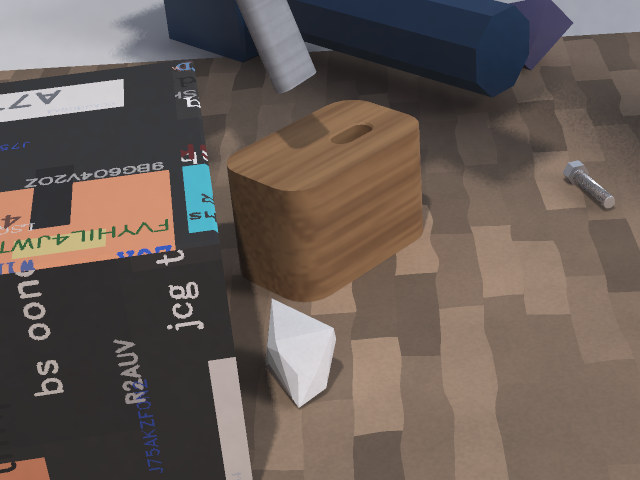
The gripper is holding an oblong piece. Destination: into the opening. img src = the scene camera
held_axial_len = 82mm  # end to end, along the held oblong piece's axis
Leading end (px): (296, 82)
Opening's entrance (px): (351, 132)
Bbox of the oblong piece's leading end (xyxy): [275, 71, 316, 93]
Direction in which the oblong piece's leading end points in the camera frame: [0.38, 0.86, 0.35]
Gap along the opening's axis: 16 mm
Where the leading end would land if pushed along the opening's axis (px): (303, 155)
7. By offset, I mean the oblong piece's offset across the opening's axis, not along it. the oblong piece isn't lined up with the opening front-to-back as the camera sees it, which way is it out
forward, toward the camera
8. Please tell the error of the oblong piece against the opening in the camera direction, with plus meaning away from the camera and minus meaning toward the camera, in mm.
-9 mm
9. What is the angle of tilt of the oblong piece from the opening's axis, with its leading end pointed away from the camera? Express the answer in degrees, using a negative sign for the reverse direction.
-9
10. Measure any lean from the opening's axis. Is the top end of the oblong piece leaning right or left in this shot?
Left.
